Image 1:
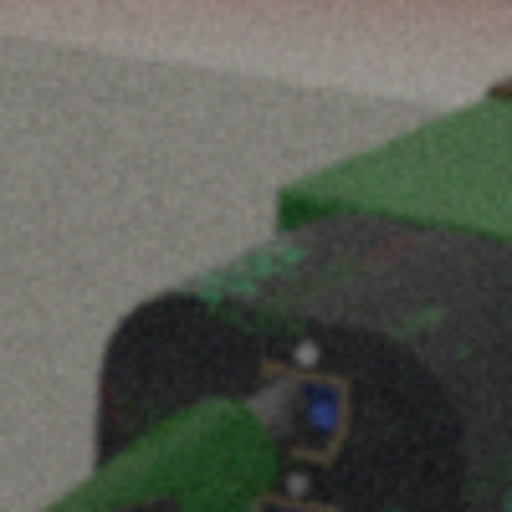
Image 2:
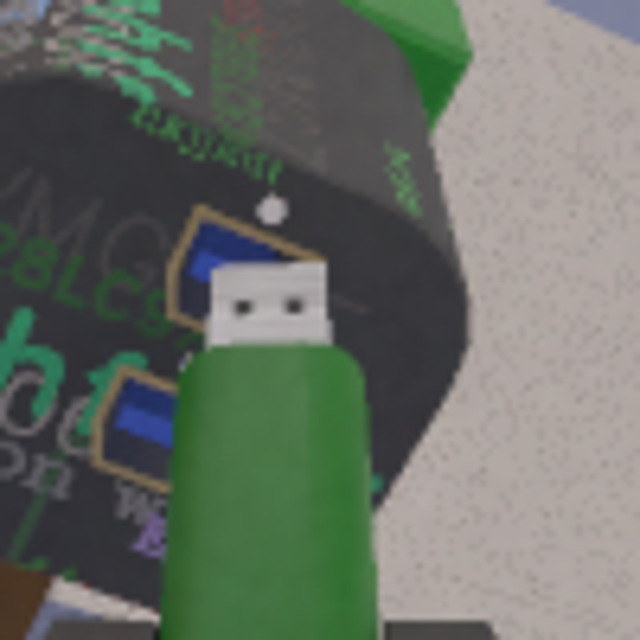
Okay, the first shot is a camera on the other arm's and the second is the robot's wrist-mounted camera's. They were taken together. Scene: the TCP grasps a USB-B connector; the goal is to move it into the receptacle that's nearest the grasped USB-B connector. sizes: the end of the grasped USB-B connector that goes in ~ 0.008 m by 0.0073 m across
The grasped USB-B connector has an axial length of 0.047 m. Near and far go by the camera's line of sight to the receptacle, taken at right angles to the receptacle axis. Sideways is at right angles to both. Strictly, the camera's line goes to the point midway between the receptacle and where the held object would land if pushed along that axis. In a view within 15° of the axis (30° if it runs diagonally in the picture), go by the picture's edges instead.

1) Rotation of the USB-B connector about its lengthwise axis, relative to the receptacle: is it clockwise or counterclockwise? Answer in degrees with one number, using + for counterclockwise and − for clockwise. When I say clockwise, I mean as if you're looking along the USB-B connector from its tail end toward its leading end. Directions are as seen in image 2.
28.8
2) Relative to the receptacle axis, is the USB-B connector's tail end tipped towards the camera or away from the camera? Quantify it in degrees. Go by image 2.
away, 4.3°
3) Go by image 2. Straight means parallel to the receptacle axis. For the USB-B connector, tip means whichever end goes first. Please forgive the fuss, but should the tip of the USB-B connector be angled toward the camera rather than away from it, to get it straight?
No
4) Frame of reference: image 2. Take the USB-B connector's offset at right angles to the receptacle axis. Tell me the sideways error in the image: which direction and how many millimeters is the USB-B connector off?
Right, 2.7 mm
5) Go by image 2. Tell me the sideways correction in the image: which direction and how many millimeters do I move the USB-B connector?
Left, 2.7 mm
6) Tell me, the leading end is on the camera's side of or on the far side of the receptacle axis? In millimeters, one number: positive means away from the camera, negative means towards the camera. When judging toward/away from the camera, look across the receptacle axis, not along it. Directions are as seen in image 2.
-2.4
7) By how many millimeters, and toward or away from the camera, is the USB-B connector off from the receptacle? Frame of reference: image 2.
2.4 mm toward the camera.
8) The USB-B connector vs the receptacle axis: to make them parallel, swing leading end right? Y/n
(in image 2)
no
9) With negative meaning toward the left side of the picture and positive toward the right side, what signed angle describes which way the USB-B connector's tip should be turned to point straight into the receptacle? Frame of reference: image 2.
-2.0°
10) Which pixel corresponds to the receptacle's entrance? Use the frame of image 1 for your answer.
(303, 414)
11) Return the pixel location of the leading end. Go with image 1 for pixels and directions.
(279, 409)
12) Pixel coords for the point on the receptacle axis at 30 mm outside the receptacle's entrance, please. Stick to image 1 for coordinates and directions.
(162, 500)
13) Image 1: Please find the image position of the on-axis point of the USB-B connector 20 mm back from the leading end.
(183, 482)
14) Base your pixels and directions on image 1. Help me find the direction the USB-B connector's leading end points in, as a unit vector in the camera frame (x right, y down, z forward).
[0.37, -0.24, 0.90]
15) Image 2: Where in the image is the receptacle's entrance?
(234, 283)
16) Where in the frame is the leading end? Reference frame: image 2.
(272, 307)
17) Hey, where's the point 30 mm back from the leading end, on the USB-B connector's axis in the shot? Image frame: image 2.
(271, 579)
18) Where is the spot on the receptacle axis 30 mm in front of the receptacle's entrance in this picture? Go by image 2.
(241, 504)
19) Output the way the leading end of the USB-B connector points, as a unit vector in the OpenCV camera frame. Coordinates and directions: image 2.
[-0.03, -0.64, 0.77]
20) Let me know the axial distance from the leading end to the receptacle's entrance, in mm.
8.5 mm
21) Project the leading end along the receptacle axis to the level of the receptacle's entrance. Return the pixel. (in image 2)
(268, 253)
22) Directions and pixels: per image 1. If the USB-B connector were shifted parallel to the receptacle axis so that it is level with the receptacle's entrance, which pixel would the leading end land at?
(316, 387)
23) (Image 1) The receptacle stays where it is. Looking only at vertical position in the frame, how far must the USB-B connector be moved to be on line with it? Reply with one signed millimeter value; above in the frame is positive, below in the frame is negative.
-1.8 mm
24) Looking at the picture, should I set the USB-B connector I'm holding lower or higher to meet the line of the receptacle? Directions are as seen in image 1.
lower
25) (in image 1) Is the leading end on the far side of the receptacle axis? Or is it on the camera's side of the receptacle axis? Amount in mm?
camera's side, 3.1 mm
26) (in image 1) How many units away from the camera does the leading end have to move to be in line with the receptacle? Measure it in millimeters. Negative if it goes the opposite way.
3.1
